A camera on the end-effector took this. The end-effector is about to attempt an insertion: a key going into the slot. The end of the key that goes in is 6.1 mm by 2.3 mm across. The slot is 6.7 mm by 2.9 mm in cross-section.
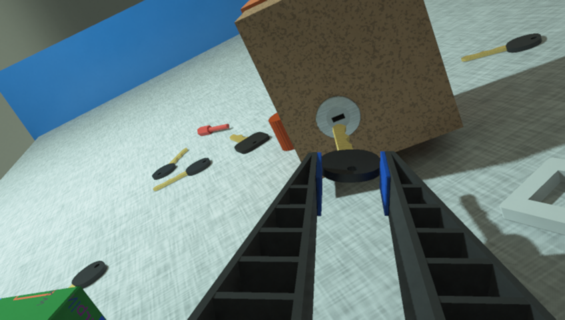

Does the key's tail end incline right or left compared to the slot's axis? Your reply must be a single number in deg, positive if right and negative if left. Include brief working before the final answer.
Tip at (338, 126)
50 mm back along its center line: (352, 173)
If it were straight, that would be at (345, 176)
The difference has a component of 7.6 px right
At about 2.8 px/mm, that's 7.6 / 2.8 = 2.7 mm
Its tail end leans asin(2.7 / 50) = 3° that way, so its tip points left
=> 3
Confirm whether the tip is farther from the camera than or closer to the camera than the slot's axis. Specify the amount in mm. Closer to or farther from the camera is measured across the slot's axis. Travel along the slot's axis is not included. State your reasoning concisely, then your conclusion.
Tip at (338, 126), slot at (338, 117)
Gap along the axis ≈ 25.5 mm
Pushed straight in, it lands at (336, 108)
Its miss has a component of 10.0 px closer to the camera
Scale that way ≈ 1.86 px/mm
Offset = 10.0 / 1.86 = 5.4 mm
=> 5.4 mm closer
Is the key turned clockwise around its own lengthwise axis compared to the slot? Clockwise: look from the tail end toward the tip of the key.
yes
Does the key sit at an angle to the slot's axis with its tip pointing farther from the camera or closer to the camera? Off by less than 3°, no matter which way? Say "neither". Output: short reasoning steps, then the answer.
If it were straight, the key would be seen about 21° from end-on
It's seen about 21° from end-on
Its tail end leans 21 - 21 = 0°
=> neither
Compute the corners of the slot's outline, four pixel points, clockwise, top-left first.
(331, 117), (343, 113), (345, 118), (333, 122)
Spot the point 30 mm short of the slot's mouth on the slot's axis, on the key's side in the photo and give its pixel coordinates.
(341, 140)
